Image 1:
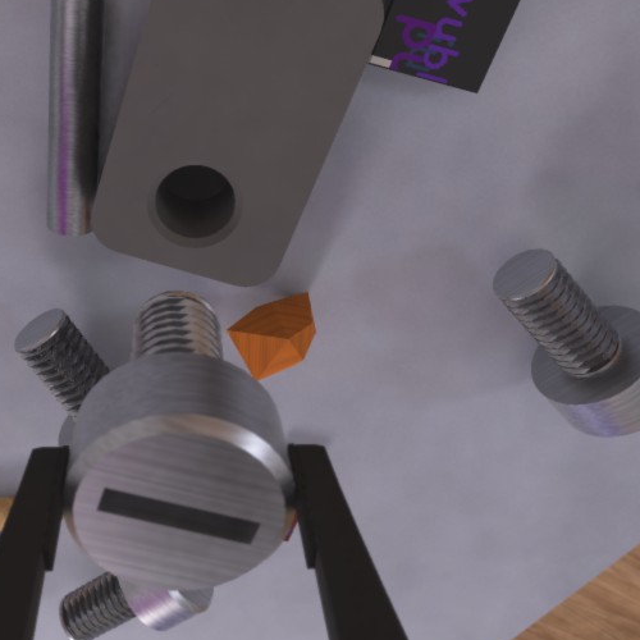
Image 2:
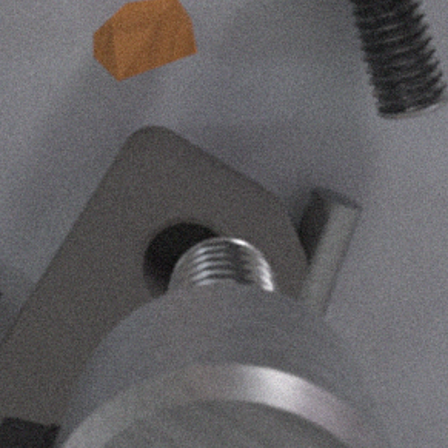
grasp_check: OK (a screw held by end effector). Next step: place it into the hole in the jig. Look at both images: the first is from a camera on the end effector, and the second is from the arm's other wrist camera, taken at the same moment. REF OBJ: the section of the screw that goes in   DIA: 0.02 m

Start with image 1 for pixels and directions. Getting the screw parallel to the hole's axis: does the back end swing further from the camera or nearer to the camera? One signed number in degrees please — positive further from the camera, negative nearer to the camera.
2
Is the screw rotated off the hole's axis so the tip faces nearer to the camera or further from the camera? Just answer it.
Further
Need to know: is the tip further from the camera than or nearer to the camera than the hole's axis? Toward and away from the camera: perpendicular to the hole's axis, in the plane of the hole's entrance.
Further
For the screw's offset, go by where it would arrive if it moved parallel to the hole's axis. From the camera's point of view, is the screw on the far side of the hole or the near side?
The far side
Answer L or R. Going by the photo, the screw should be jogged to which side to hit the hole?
R
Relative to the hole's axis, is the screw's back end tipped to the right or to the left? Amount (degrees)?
Right, 2°
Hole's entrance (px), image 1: [195, 205]
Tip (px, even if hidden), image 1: [176, 326]
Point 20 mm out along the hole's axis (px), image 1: [194, 240]
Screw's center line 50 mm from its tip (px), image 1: [178, 483]
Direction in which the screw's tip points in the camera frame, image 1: [0.00, -0.44, 0.90]
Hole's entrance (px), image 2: [186, 270]
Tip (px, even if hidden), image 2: [223, 289]
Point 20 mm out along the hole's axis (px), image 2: [185, 311]
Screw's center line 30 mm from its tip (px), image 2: [223, 395]
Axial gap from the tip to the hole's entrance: 37.2 mm
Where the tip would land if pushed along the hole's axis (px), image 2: [215, 219]
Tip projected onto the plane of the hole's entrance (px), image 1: [181, 250]
